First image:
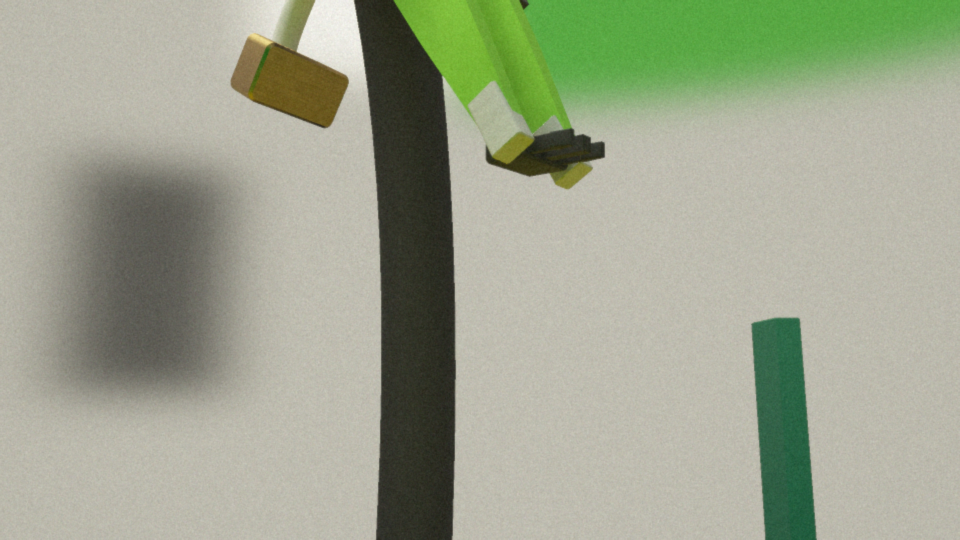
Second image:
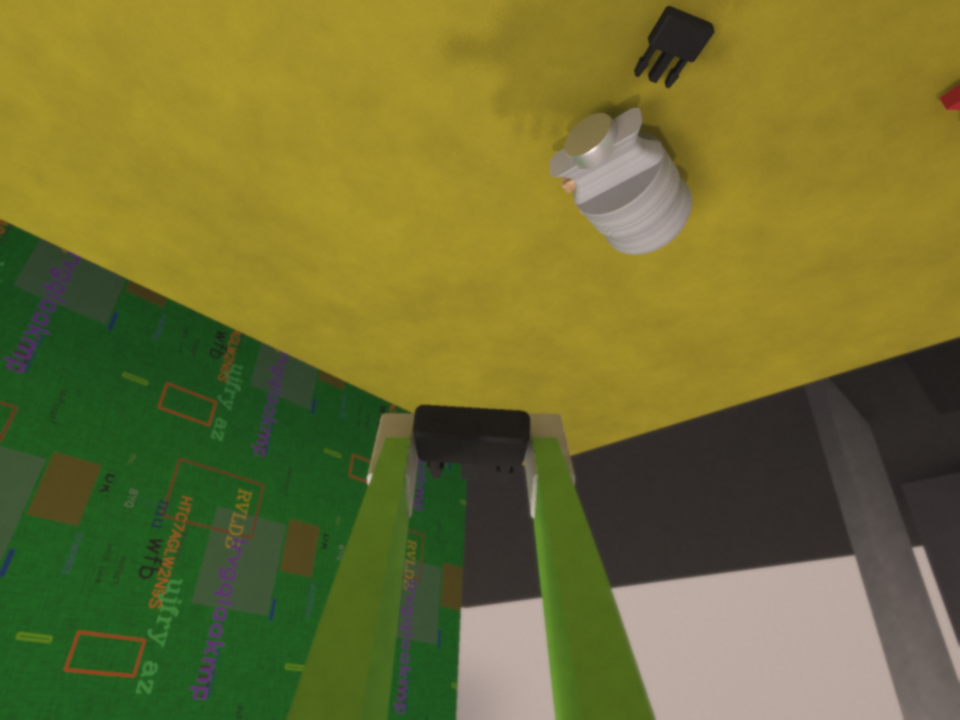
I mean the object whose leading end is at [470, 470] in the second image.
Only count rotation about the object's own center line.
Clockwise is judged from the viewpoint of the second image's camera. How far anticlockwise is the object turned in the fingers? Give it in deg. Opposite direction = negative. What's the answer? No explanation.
-4
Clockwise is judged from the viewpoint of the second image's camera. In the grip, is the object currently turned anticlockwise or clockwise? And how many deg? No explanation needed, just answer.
Clockwise, 4°
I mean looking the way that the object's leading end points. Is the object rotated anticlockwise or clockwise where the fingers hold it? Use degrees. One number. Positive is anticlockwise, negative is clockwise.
-4
